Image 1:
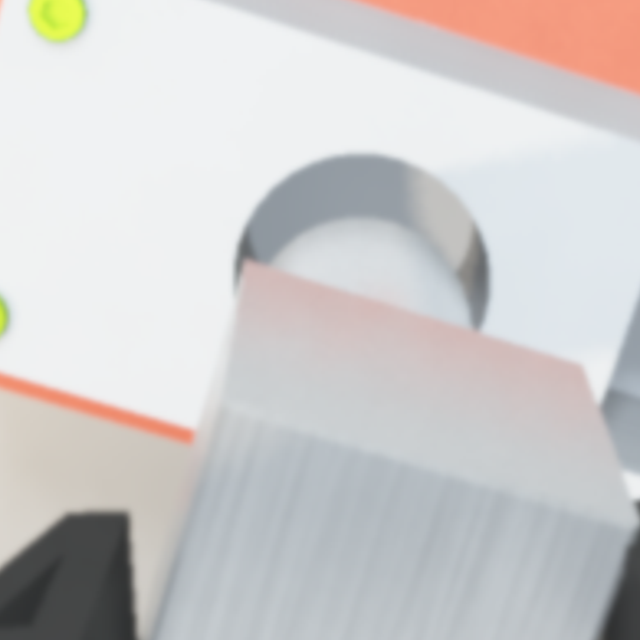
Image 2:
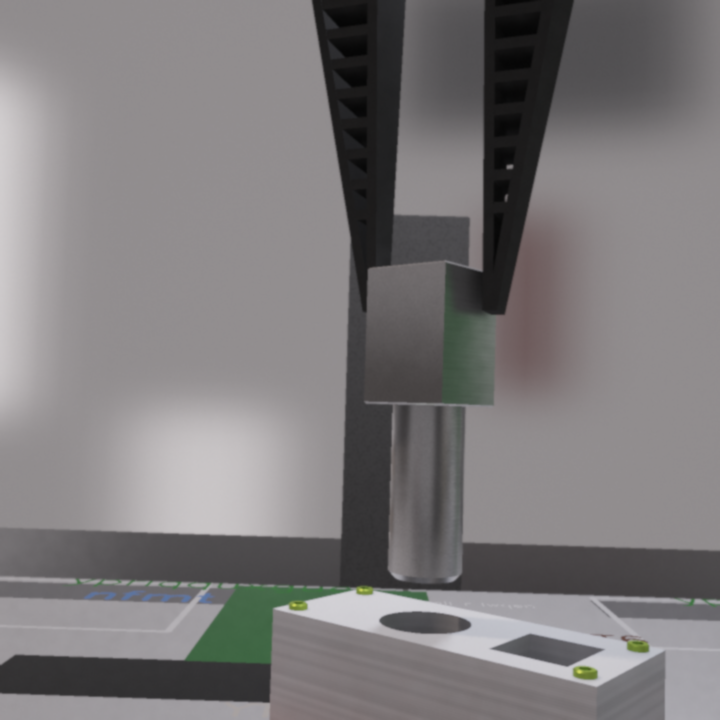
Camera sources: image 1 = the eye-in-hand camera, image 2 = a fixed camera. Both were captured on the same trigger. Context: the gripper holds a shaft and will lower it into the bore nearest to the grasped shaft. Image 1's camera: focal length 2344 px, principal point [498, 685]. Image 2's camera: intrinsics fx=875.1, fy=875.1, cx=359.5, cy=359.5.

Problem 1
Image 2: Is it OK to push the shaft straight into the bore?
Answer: Yes. It's lined up and straight, so guide it straight in.
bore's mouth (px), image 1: [362, 282]
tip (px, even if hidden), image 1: [360, 321]
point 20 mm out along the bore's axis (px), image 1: [363, 328]
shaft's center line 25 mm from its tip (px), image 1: [362, 386]
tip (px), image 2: [424, 577]
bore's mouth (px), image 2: [425, 622]
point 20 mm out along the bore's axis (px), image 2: [426, 554]
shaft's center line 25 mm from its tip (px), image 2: [426, 493]
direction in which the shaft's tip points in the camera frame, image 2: [-0.03, 1.00, -0.05]
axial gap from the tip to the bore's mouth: 13.3 mm
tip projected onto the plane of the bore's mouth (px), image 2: [423, 622]
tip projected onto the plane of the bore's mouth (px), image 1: [360, 291]
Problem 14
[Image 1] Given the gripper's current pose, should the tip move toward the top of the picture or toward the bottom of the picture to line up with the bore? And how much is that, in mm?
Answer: 0.9 mm up
